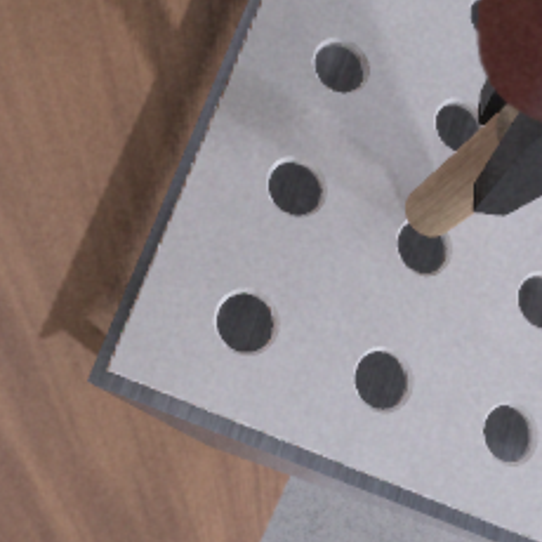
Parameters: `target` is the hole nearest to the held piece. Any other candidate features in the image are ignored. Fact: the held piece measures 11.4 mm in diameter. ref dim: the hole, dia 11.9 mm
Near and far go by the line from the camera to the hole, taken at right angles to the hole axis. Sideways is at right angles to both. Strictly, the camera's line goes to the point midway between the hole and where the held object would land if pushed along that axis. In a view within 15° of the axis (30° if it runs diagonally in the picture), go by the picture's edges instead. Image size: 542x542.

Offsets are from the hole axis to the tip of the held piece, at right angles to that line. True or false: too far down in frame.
False

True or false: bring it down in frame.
True

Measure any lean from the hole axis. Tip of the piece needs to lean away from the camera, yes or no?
No

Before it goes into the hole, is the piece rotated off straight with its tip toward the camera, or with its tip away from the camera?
It's rotated with its tip away from the camera.

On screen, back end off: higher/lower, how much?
Higher, 4°

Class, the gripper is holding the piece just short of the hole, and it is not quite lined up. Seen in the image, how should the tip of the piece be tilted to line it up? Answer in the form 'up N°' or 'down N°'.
up 4°

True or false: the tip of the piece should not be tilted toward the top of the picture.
False

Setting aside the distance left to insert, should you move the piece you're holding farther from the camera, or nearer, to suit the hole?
Nearer
